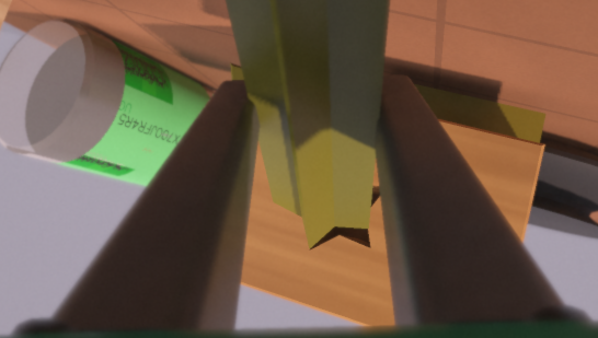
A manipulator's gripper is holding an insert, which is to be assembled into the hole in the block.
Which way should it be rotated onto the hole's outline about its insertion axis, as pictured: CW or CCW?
CW
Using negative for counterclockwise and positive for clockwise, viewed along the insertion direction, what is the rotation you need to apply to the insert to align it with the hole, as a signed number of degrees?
+20°
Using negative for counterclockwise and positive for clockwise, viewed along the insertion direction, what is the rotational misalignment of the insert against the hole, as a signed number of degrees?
-20°
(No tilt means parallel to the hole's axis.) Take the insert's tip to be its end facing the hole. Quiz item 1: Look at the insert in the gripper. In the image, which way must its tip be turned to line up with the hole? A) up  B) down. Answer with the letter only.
A
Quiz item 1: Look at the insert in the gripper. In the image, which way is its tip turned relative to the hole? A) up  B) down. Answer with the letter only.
B
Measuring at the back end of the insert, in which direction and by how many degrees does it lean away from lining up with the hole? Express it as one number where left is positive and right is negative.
-10°
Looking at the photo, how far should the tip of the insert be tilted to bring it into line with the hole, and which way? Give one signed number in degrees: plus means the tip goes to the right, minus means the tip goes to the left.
10°
